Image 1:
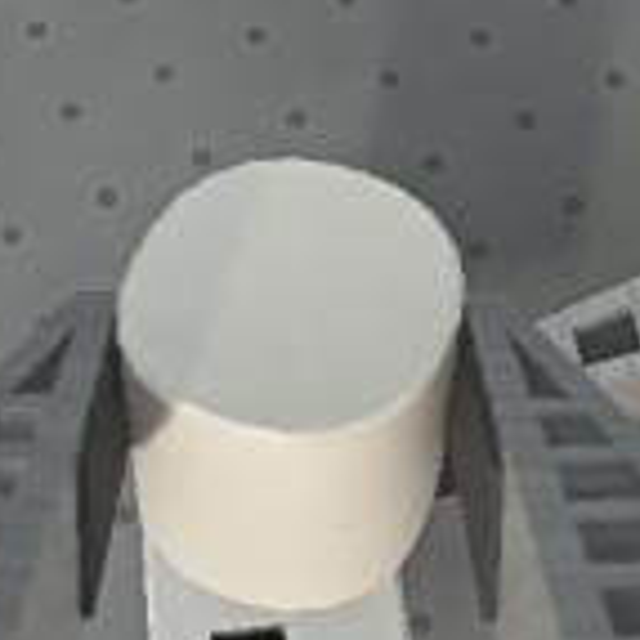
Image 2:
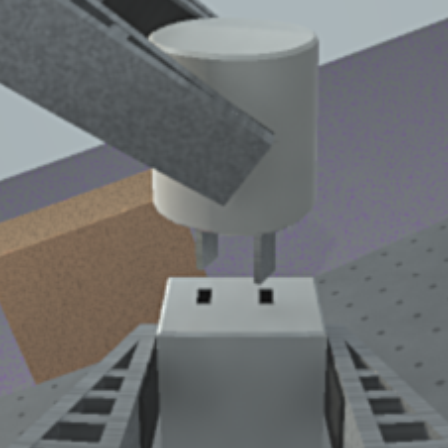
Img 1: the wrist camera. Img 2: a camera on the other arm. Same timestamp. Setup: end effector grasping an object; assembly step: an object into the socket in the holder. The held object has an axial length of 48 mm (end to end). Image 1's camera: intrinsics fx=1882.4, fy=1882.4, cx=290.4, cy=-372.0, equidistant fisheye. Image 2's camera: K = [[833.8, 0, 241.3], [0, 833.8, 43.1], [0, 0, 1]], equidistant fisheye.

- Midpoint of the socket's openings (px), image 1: (243, 589)
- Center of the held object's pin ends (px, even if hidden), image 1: (289, 546)
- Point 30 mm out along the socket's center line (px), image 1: (202, 454)
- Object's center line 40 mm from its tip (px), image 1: (291, 338)
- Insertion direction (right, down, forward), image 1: [0.11, 0.82, 0.57]
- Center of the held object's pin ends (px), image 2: (235, 271)
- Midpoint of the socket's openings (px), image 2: (235, 296)
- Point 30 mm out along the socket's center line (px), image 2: (234, 157)
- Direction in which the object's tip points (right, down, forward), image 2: [0.01, 0.97, 0.24]
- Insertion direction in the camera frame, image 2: [0.00, 0.99, 0.13]
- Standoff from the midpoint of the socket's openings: 8.3 mm
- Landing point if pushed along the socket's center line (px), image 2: (235, 308)
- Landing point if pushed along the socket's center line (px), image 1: (297, 580)
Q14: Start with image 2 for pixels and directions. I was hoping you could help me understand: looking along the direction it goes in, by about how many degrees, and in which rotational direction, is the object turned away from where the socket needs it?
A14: 28° clockwise
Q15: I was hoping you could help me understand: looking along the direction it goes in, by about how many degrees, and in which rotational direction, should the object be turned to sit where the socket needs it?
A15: 28° counterclockwise
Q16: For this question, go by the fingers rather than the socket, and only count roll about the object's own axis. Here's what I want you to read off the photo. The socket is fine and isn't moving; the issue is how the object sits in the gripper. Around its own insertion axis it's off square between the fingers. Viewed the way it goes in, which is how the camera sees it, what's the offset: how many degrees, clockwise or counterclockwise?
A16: 21 degrees clockwise
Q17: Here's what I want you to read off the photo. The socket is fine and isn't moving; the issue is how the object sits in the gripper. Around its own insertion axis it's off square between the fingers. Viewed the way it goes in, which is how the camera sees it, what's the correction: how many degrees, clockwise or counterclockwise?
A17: 21 degrees counterclockwise
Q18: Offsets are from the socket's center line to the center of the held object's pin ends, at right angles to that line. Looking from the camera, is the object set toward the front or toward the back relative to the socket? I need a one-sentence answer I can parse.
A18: It is set toward the front.
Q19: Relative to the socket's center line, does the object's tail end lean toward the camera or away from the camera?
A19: Toward
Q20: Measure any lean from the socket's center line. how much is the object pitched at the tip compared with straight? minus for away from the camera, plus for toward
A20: -6°
